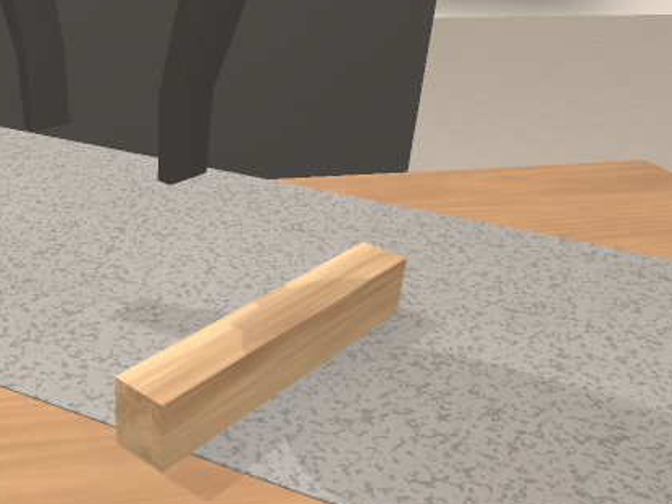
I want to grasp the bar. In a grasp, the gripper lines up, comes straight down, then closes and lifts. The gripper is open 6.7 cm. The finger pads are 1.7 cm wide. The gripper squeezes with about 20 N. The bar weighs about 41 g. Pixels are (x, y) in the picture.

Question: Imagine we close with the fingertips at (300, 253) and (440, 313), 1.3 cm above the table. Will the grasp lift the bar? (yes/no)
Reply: yes
